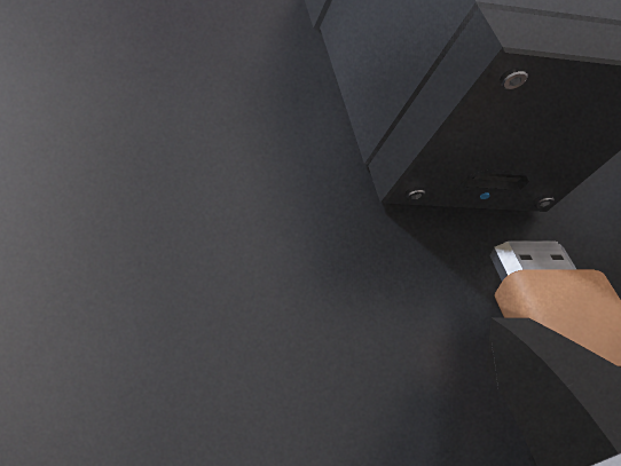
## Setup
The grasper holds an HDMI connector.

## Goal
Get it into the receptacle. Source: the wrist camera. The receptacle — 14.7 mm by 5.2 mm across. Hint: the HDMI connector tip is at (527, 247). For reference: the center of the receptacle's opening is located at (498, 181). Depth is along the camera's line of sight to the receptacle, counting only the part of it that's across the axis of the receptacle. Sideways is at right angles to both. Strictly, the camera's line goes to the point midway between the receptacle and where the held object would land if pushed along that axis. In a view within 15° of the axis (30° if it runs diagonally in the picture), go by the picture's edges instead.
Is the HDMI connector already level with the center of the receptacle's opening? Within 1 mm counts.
No
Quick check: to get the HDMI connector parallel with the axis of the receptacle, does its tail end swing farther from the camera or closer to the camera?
Farther
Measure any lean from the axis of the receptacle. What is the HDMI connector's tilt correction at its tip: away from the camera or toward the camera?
The tip needs 10° toward the camera.
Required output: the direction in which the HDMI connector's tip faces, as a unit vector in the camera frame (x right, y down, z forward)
[0.00, -0.69, 0.73]
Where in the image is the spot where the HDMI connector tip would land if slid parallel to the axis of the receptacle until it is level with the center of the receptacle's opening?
(495, 181)
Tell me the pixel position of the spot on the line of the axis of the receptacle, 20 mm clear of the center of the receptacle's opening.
(538, 261)
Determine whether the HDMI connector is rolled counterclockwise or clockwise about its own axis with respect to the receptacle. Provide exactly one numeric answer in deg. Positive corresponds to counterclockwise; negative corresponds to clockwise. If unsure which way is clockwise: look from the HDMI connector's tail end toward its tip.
+11
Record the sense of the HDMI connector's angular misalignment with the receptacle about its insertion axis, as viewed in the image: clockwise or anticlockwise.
anticlockwise
